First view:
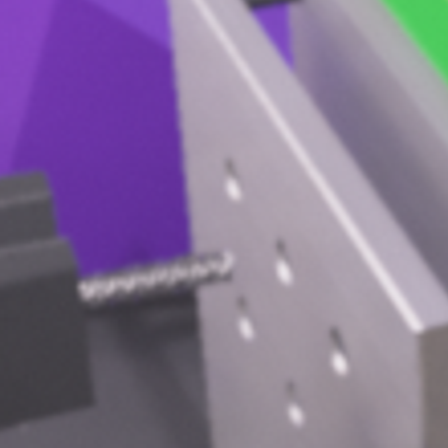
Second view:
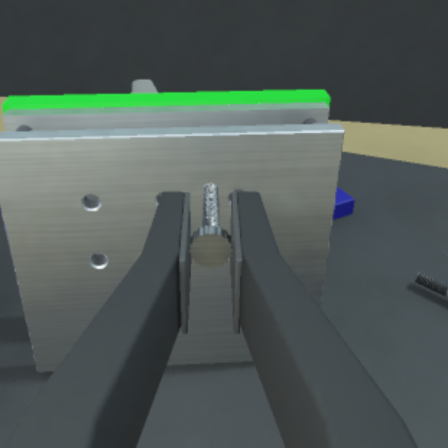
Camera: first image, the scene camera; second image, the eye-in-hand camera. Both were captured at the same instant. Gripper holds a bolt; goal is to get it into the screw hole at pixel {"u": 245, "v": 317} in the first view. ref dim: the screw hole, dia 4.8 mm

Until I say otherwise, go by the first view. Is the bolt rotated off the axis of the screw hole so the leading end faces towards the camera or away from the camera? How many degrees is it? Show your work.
If it were straight, the bolt would be seen about 78° from end-on
It's seen about 81° from end-on
Its back end leans 81 - 78 = 3° away from the camera, so its leading end points towards the camera
Answer: towards, 3 degrees

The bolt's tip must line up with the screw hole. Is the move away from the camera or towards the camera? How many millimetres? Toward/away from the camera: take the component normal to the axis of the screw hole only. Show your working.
The first view: leading end at [230, 265], screw hole at [245, 317]
The second view: leading end at [210, 189], screw hole at [98, 260]
Let g be the gap along the axis, d the offset away from the first view's camera, and s the offset downward in the first view
s ≈ -6.6 mm
In the first view it looks 0.3 mm out along the axis: 0.98 g + 0.2 d = 0.3
In the second view it looks 24.8 mm across the axis (right is positive): -0.67 d + 0.75 s = 24.8
Solving: g = 9.4 mm, d = -44.4 mm
Answer: away, 44.4 mm

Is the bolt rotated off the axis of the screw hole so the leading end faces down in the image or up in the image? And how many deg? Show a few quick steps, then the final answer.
Leading end at [230, 265]
10 mm back along its center line: [143, 281]
If it were straight, that would be at [144, 284]
The difference has a component of 3.2 px up in the image
At about 8.84 px/mm, that's 3.2 / 8.84 = 0.4 mm
Its back end leans asin(0.4 / 10) = 2° that way, so its leading end points down in the image
Answer: down, 2 degrees
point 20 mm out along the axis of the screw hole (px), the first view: [94, 352]
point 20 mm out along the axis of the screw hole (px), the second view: [88, 308]
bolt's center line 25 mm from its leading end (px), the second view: [210, 248]
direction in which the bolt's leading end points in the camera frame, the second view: [0.00, -0.46, 0.89]
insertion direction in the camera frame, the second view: [-0.06, -0.46, 0.89]
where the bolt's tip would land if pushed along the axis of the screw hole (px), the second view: [208, 171]
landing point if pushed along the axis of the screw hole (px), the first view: [311, 246]

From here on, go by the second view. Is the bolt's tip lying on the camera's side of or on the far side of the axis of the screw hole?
camera's side

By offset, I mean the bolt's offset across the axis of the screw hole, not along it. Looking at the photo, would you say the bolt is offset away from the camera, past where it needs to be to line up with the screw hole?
No
